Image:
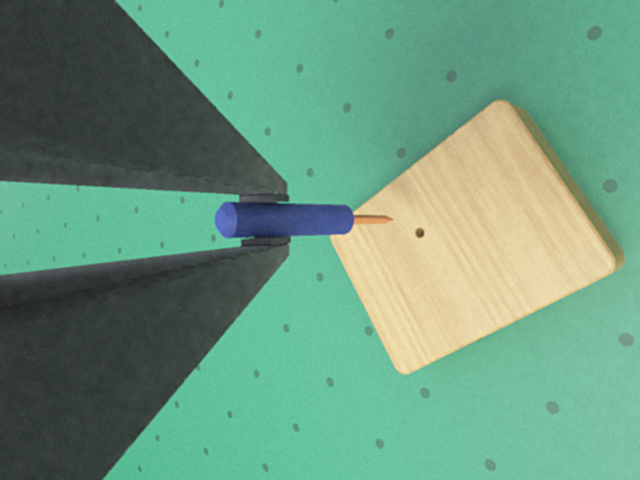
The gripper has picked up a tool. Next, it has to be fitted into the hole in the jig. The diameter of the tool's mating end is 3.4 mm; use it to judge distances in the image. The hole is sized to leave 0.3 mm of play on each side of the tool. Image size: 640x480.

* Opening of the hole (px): (419, 232)
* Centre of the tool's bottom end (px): (393, 219)
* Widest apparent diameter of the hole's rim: 10 px
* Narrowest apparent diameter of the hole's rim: 9 px
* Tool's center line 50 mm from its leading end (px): (284, 219)
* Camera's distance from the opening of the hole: 20.5 cm
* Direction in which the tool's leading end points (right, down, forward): [0.73, -0.03, 0.68]
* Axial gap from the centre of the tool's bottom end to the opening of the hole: 18.2 mm
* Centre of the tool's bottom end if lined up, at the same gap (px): (395, 235)
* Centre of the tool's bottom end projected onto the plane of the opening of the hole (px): (417, 218)
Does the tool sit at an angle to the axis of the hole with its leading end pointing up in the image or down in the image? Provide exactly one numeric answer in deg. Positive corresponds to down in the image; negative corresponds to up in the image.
2
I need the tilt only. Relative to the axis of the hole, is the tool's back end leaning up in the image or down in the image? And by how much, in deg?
Up, 2 deg
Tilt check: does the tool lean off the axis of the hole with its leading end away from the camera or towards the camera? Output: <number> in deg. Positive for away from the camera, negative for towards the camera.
-8
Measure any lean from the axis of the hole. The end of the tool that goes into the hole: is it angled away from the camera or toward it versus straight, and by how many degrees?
Toward the camera, 8°
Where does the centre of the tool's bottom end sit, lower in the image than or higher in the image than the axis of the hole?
Higher
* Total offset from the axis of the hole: 5.6 mm
